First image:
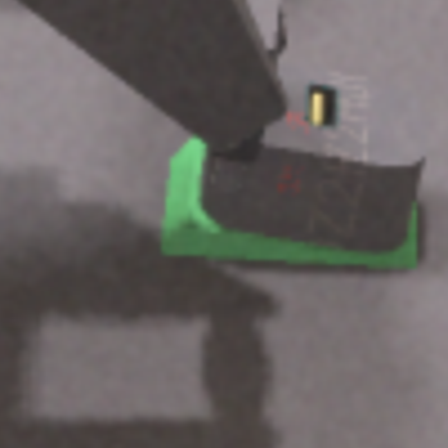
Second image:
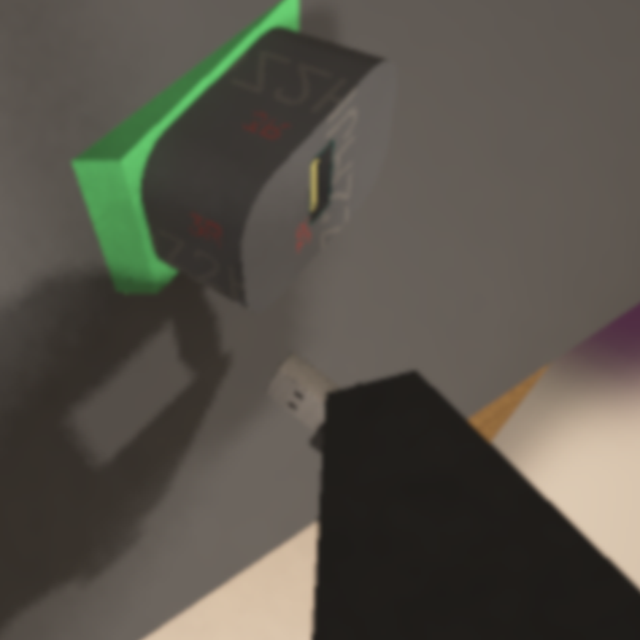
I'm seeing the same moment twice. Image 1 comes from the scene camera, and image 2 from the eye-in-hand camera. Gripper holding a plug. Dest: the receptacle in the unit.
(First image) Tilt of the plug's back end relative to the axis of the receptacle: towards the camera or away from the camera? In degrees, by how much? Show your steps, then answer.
If it were straight, the plug would be seen about 55° from end-on
It's seen about 40° from end-on
Its back end leans 55 - 40 = 15° towards the camera, so its tip points away from the camera
Answer: 15° towards
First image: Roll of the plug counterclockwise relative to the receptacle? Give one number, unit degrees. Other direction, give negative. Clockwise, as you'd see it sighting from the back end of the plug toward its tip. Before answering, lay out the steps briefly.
Across its tip, its midline runs from x=215, y=163 to x=240, y=167
Matched to the receptacle, that would run from x=215, y=163 to x=240, y=167
So it's rolled about 0°
Answer: 0
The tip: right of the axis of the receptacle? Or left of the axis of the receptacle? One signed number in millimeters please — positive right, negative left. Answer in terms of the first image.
-14.4
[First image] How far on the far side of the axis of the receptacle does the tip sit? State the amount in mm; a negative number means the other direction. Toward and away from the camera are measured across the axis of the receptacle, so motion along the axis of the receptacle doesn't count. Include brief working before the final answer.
The first image: tip at x=227, y=165, receptacle at x=322, y=105
The second image: tip at x=278, y=372, receptacle at x=321, y=184
Let g be the gap along the axis, d the offset away from the first image's camera, and s the offset to the right in the first image
s ≈ -14.4 mm
In the first image it looks -13.8 mm out along the axis: 0.83 g + 0.55 d + 0.01 s = -13.8
In the second image it looks 7.4 mm out along the axis: 0.92 g - 0.27 d + 0.28 s = 7.4
Solving: g = 3.6 mm, d = -30.2 mm
Answer: -30.2
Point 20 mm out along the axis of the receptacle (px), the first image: x=342, y=15
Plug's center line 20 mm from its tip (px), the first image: x=244, y=91
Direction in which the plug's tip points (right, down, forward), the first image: [-0.15, 0.77, 0.62]
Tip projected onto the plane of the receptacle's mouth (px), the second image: x=262, y=363
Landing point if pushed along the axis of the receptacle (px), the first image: x=224, y=182
